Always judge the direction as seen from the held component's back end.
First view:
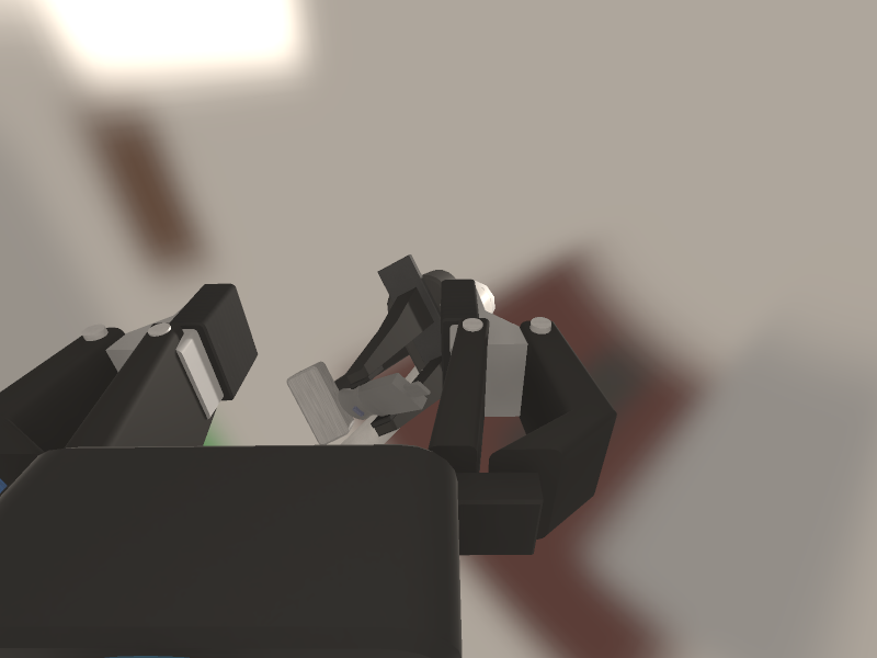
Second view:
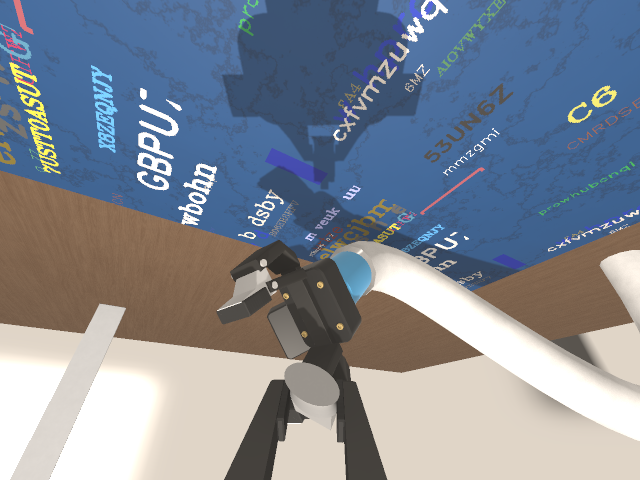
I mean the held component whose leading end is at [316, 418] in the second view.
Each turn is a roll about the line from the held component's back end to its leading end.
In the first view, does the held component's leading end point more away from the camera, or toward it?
Toward

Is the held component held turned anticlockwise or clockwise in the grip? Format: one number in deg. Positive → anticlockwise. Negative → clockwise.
-24

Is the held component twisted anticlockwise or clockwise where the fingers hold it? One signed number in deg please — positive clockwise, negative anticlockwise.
+24
